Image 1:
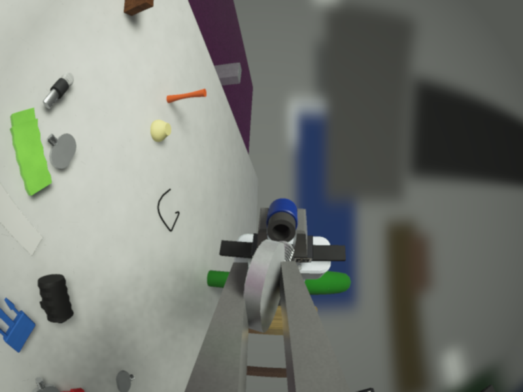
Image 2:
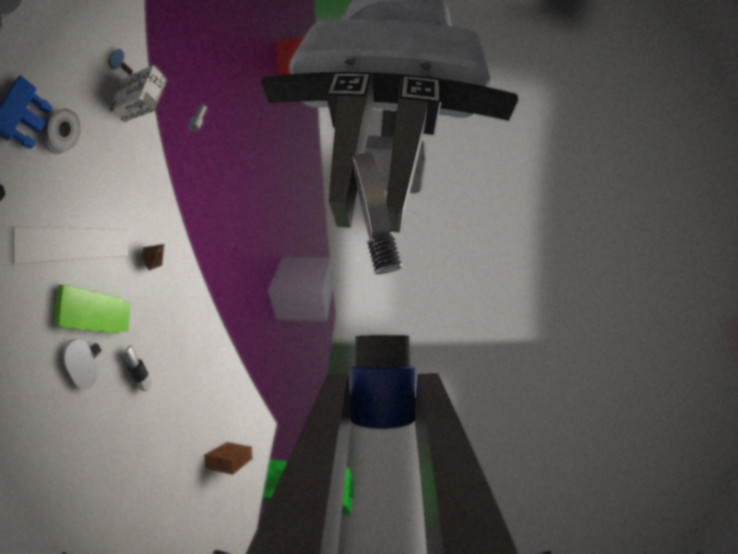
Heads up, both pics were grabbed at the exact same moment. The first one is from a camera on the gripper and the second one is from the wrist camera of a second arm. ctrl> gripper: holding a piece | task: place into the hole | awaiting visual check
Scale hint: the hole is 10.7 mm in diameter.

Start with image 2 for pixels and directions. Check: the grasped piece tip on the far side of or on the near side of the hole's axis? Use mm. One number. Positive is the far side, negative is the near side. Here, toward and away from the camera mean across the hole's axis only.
5.1
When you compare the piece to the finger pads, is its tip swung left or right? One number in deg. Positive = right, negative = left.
20
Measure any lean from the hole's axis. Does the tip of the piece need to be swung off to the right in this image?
No.
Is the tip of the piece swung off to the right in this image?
Yes.
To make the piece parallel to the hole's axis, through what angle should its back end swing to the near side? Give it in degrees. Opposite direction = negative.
-4
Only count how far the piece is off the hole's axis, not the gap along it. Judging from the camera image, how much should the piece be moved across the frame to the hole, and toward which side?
2.3 mm toward the left
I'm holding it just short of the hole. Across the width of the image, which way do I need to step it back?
To the left.
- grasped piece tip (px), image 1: (284, 248)
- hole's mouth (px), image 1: (281, 232)
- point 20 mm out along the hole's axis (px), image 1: (279, 254)
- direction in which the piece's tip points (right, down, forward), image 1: [0.34, -0.47, 0.81]
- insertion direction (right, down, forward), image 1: [0.12, -0.42, 0.90]
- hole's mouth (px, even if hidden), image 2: (382, 336)
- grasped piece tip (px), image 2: (388, 270)
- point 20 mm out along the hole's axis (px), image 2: (381, 272)
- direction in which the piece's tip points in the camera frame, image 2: [0.23, 0.96, -0.15]
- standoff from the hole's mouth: 21.9 mm
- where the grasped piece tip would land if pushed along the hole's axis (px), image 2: (389, 336)
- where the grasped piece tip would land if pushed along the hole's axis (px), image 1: (285, 224)
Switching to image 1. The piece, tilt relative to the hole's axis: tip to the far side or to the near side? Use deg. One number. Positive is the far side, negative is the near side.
-5
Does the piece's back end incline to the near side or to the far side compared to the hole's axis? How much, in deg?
far side, 5 degrees
